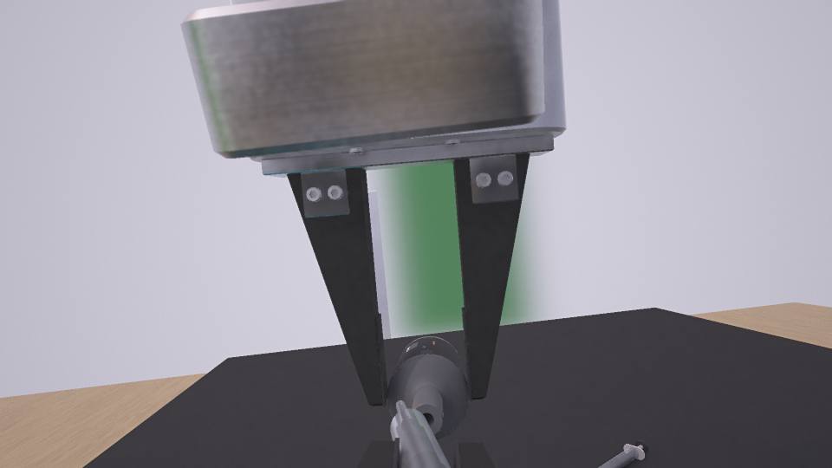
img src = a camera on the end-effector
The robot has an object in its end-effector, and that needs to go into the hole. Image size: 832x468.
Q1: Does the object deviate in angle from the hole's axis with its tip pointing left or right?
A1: left

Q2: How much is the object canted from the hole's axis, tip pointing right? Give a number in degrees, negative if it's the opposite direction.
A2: -10.2

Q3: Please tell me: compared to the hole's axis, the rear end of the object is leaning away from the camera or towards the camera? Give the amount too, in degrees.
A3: towards, 2.1 degrees

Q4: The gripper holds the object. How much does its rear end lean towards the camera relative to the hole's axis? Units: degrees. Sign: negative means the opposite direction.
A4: +2.1

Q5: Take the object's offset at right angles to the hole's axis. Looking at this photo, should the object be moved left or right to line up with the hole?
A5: It should be moved right.

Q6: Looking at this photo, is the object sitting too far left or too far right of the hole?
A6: It's sitting too far left.

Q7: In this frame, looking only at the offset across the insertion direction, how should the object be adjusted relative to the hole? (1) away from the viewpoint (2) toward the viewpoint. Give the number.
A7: 1

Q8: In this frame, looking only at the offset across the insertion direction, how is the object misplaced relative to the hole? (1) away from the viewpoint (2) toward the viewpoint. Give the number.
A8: 2

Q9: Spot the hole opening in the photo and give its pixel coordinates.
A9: (426, 420)

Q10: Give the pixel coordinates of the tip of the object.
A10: (400, 405)

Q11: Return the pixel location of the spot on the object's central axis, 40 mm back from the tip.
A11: (416, 448)

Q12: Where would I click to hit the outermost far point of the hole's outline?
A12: (425, 427)

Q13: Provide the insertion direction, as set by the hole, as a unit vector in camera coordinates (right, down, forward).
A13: [0.04, 0.09, 0.99]

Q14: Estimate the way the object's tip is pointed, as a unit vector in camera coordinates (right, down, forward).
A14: [-0.15, 0.10, 0.98]

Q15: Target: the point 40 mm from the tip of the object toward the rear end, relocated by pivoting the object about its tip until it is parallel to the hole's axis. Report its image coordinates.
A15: (388, 449)

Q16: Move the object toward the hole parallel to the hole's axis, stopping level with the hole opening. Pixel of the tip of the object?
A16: (400, 403)

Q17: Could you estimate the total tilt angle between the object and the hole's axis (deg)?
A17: 10.4 degrees
